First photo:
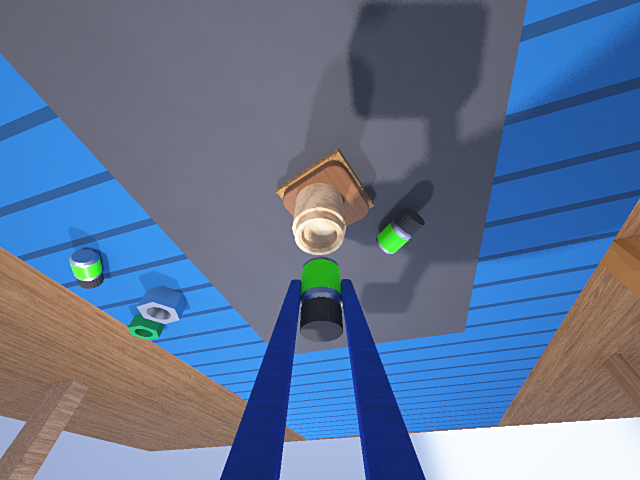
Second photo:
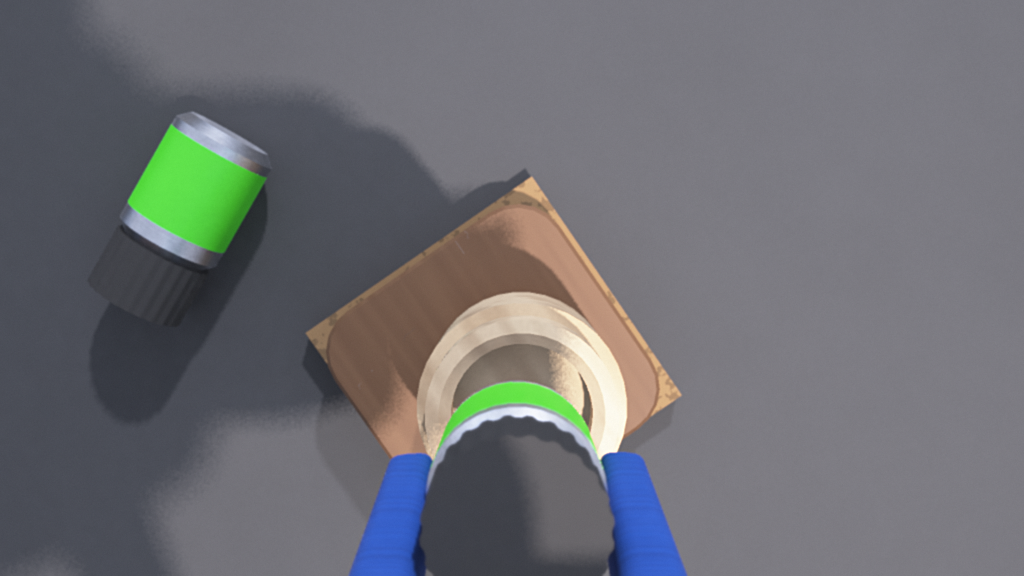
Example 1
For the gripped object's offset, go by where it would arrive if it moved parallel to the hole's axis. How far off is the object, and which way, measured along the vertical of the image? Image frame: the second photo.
0.6 mm toward the bottom
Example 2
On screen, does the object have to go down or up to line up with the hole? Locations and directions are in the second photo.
Up
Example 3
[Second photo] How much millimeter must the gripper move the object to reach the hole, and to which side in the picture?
0.9 mm to the right
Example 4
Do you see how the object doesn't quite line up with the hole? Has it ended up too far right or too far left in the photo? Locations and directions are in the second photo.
It's ended up too far left.
